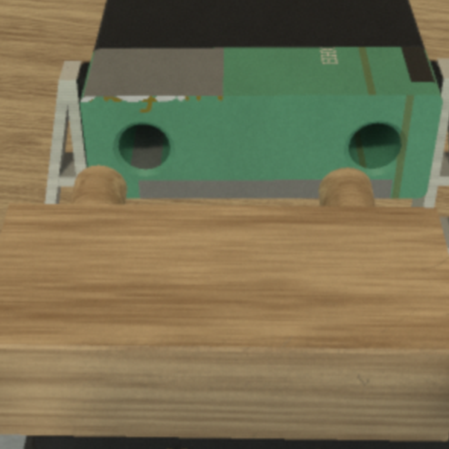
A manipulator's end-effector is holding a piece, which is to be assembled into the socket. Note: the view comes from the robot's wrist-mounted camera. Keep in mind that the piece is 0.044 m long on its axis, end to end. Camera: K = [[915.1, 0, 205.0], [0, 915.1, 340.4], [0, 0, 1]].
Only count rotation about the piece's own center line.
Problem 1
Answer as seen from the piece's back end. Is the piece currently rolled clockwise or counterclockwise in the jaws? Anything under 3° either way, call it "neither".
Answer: neither

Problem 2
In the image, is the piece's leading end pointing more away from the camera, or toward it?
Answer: away
